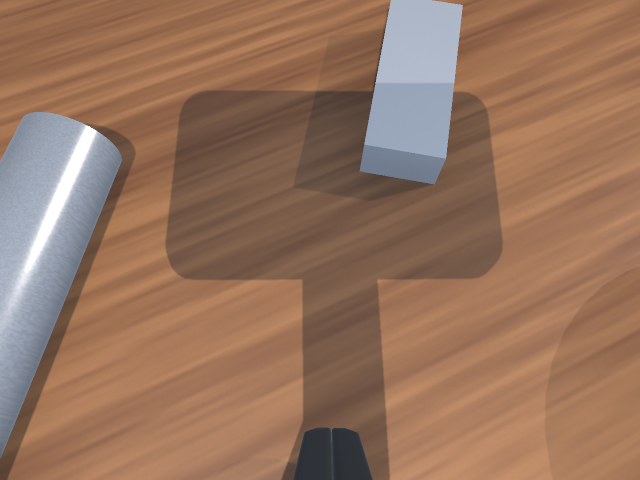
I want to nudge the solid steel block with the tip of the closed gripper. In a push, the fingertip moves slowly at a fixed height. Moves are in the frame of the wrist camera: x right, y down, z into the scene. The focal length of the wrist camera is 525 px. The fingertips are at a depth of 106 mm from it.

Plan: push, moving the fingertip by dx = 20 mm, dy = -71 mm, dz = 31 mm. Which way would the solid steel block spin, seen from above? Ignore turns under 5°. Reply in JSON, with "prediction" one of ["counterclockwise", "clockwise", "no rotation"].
{"prediction": "no rotation"}

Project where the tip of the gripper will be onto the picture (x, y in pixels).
(405, 124)

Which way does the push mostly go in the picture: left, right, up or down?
up

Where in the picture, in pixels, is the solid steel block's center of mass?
(412, 85)
